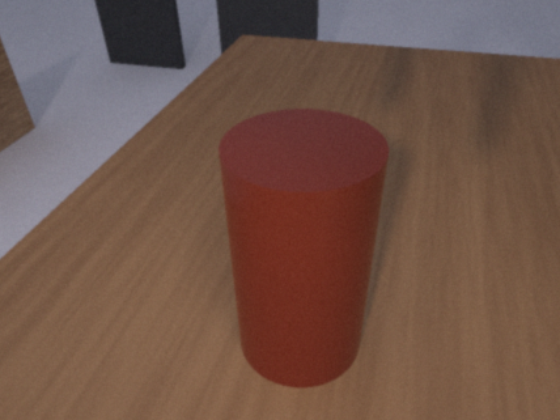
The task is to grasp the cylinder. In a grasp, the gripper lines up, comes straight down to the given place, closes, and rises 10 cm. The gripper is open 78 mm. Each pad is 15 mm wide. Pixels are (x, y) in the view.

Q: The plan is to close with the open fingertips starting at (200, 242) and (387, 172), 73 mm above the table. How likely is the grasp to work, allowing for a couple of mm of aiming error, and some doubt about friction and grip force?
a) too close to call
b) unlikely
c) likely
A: c
